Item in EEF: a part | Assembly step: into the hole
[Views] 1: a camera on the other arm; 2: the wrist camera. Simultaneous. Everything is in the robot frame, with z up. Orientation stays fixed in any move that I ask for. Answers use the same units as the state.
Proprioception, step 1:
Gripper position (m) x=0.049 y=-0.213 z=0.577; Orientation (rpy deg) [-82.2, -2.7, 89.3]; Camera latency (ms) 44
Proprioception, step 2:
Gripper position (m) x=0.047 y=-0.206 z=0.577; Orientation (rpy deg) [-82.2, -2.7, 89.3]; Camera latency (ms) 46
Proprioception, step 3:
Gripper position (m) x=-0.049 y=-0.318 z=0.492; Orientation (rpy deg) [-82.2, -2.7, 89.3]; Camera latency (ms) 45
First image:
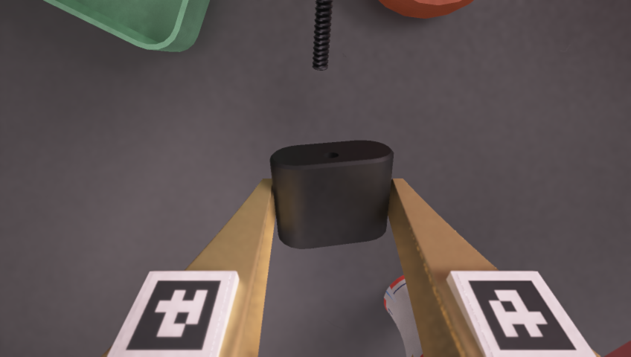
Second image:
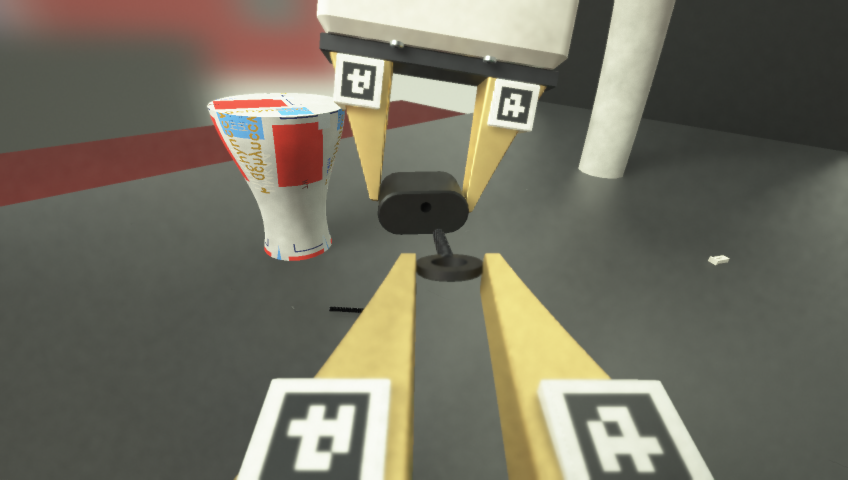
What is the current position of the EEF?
x=-0.049 y=-0.318 z=0.492
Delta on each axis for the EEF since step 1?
x=-0.098 y=-0.105 z=-0.085
